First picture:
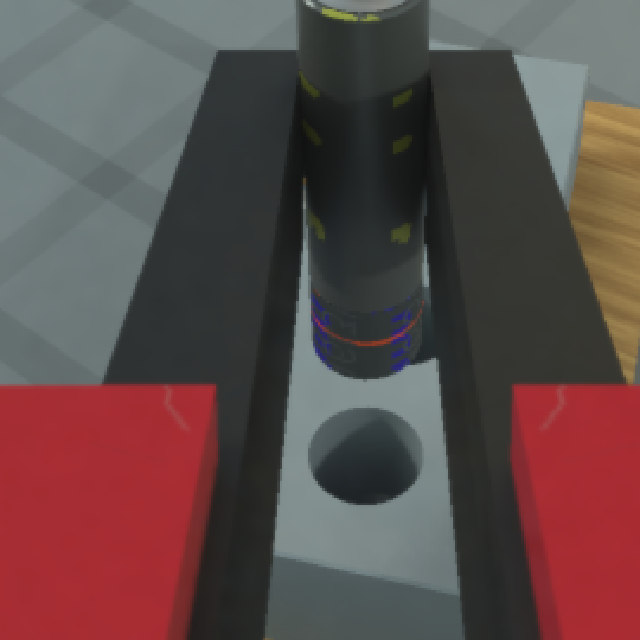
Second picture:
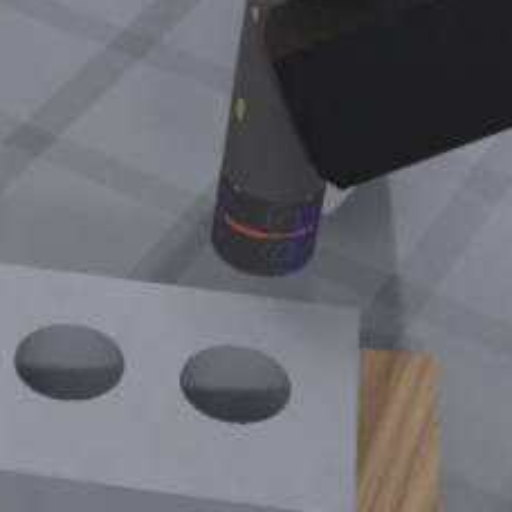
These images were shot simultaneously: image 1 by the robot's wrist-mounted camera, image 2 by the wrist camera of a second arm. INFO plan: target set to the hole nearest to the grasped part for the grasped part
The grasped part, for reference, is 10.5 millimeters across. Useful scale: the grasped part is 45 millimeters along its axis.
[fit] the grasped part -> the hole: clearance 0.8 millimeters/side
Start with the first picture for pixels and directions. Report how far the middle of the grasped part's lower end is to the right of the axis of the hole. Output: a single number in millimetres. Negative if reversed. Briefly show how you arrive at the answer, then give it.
Lower end at [366, 337], hole at [365, 454]
Gap along the axis ≈ 19.7 mm
Pushed straight in, it lands at [366, 459]
Its miss has a component of 0.9 px to the right
Scale that way ≈ 9.6 px/mm
Offset = 0.9 / 9.6 = 0.1 mm
Answer: 0.1
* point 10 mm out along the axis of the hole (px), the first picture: [365, 395]
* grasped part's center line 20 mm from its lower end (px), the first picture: [365, 191]
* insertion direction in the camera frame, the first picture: [0.00, 0.76, 0.65]
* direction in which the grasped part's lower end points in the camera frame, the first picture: [0.01, 0.75, 0.66]
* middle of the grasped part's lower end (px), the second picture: [262, 245]
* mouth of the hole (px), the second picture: [235, 383]
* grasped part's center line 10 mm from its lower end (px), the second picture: [275, 168]
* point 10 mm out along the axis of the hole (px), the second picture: [246, 315]
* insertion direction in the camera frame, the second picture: [-0.04, 0.75, 0.66]
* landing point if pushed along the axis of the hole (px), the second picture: [240, 382]
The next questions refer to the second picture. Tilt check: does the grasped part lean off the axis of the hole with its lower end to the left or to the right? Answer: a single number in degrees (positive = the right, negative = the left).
0
